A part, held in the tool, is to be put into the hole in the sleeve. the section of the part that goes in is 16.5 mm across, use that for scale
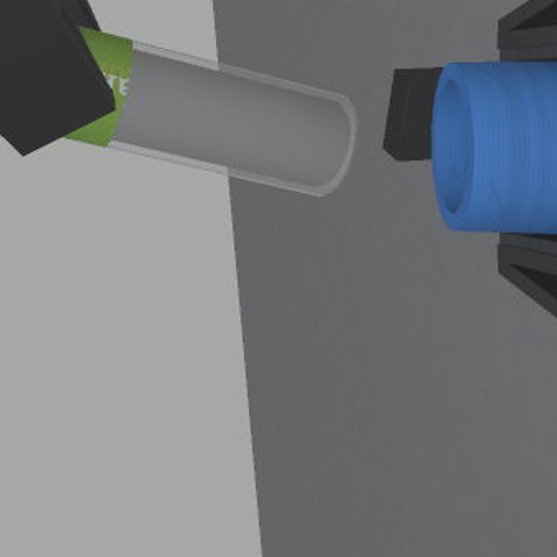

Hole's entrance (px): (450, 145)
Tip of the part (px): (333, 146)
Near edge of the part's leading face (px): (356, 151)
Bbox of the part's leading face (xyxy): [311, 101, 359, 192]
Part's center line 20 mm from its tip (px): (215, 117)
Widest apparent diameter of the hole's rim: 133 px
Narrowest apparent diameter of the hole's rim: 33 px
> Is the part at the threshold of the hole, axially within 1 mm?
No
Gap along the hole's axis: 14.5 mm
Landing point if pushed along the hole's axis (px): (431, 147)
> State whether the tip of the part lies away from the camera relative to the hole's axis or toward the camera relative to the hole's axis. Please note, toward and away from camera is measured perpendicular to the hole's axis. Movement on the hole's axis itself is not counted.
Away
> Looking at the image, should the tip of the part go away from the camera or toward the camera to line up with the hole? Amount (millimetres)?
11.8 mm toward
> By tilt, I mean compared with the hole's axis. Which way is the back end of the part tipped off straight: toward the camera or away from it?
The back end is tipped toward the camera.
